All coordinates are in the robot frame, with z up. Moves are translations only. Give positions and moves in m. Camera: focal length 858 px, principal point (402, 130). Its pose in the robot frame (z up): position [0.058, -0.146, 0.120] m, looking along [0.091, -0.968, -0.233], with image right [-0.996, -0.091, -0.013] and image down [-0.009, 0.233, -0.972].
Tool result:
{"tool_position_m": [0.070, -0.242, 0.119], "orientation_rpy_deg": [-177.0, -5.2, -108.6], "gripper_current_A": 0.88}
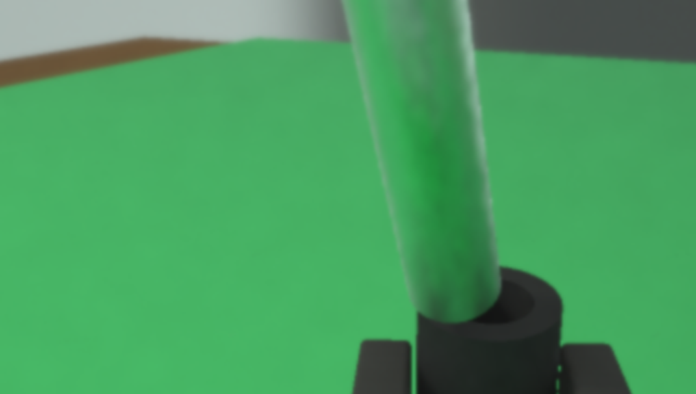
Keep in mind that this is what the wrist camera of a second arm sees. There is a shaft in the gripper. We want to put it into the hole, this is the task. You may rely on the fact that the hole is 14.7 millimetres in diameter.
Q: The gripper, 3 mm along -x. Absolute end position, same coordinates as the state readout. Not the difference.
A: [0.067, -0.242, 0.119]
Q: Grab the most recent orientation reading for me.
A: [-177.0, -5.2, -108.6]
